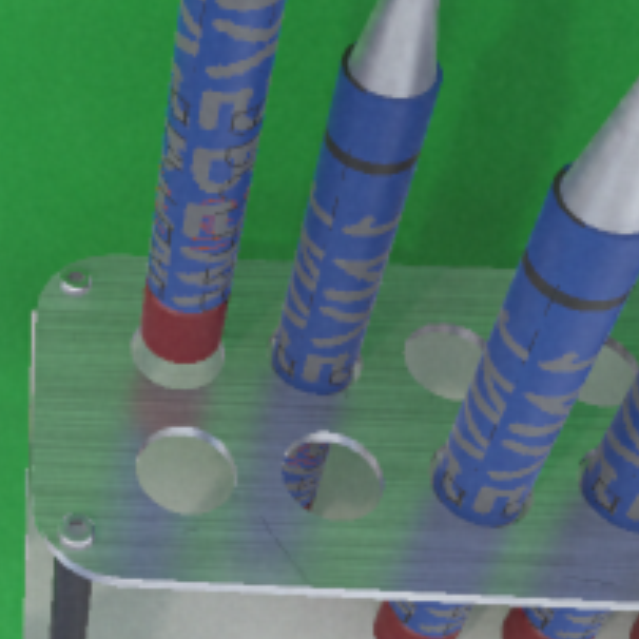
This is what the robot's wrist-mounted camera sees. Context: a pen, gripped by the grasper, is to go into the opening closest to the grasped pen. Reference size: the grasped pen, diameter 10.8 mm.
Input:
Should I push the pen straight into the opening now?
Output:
Yes. It's lined up and straight, so slide it straight in.

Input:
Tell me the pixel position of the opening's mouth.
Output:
[177, 350]

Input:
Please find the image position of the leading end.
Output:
[180, 335]

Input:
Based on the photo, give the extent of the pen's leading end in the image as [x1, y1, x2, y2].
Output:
[147, 309, 213, 362]

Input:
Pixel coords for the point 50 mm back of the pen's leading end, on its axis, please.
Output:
[223, 54]

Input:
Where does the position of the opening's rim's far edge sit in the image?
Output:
[183, 314]

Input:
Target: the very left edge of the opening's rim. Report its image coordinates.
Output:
[131, 342]

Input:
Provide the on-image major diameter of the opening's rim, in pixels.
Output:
94 px

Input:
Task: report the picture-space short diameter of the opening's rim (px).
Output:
74 px

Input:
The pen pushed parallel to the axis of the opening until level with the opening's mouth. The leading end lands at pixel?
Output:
[177, 350]
